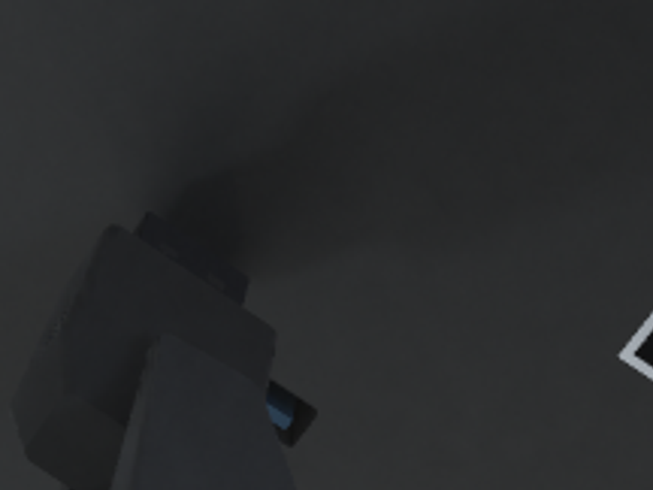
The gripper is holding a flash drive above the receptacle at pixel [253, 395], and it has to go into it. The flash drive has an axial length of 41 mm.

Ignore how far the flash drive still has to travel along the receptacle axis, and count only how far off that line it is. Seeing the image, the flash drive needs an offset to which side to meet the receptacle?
The right
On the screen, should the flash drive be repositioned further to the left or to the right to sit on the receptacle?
It should be repositioned further to the right.
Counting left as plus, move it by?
-9.6 mm
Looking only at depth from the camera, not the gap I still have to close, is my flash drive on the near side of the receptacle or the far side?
It's on the near side.
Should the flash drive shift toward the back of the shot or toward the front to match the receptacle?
Toward the back
